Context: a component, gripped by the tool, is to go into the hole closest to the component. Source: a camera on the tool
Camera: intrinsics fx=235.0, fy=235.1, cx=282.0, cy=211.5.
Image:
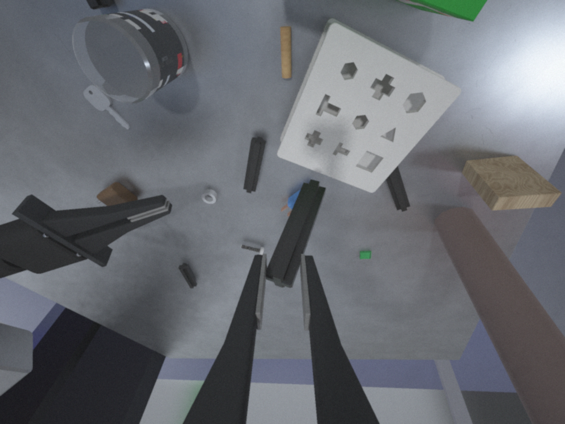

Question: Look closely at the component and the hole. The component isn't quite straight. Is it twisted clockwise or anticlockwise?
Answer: anticlockwise
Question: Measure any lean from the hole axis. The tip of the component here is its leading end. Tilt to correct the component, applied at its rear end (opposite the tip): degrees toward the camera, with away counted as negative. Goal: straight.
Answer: 10°
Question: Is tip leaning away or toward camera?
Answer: toward
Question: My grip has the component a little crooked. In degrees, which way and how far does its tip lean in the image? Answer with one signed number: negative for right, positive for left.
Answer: -17°
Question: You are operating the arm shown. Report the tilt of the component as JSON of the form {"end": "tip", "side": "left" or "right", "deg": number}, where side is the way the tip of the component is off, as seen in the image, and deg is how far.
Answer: {"end": "tip", "side": "right", "deg": 17}
